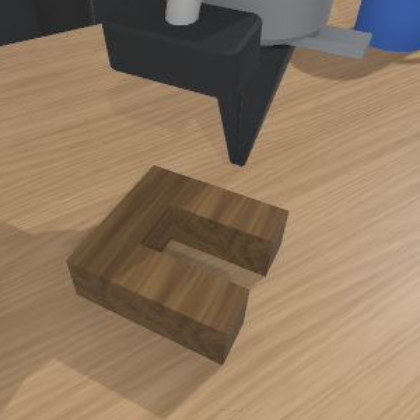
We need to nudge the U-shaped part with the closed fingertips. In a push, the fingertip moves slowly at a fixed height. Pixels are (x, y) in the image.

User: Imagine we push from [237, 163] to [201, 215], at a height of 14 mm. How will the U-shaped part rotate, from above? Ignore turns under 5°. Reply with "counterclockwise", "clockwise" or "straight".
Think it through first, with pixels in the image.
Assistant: In the image, it goes mostly down.
The center of mass is at [176, 249].
The push's line passes through the center of mass.
Pushing down, through the center of mass, slides it with almost no turn.
Answer: straight
